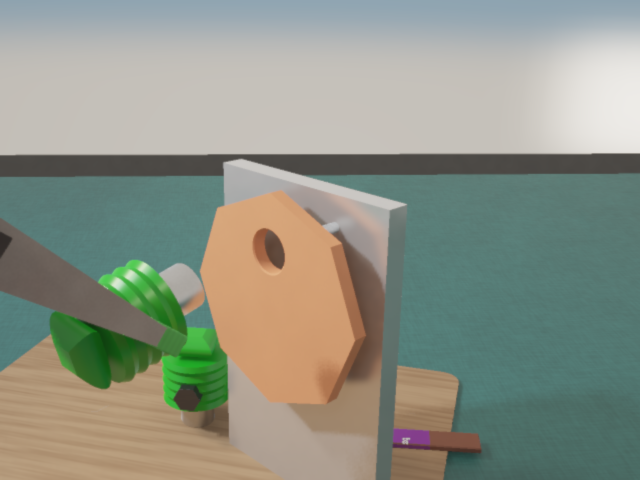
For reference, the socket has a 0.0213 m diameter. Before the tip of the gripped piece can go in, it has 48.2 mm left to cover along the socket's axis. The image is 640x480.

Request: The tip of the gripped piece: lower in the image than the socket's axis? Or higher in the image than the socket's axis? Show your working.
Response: Tip at [189, 283], socket at [268, 251]
Gap along the axis ≈ 48.2 mm
Pushed straight in, it lands at [274, 256]
Its miss has a component of 6.1 px toward the bottom of the picture
Scale that way ≈ 2.16 px/mm
Offset = 6.1 / 2.16 = 2.8 mm
Final answer: lower

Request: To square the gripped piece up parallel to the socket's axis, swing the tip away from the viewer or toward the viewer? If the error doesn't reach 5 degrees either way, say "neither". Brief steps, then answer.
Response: If it were straight, the gripped piece would be seen about 57° from end-on
It's seen about 64° from end-on
Its back end leans 64 - 57 = 7° away from the viewer, so its tip points toward the viewer
Final answer: away

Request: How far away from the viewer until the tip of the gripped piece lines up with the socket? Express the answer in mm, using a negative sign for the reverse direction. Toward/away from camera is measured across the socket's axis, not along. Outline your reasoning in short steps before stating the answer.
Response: Tip at [189, 283], socket at [268, 251]
Gap along the axis ≈ 48.2 mm
Pushed straight in, it lands at [274, 256]
Its miss has a component of 4.7 px toward the viewer
Scale that way ≈ 1.36 px/mm
Offset = 4.7 / 1.36 = 3.5 mm
Final answer: 3.5

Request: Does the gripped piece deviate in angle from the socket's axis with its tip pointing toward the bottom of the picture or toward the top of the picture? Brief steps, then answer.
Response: Tip at [189, 283]
50 mm back along its center line: [86, 346]
If it were straight, that would be at [80, 319]
The difference has a component of 27.9 px toward the bottom of the picture
At about 2.66 px/mm, that's 27.9 / 2.66 = 10.5 mm
Its back end leans asin(10.5 / 50) = 12° that way, so its tip points toward the top of the picture
Final answer: up

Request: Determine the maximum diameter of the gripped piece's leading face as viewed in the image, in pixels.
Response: 46 px

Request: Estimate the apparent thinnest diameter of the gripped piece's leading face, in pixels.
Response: 20 px

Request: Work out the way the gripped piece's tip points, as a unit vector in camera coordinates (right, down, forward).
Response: [0.68, -0.43, 0.59]
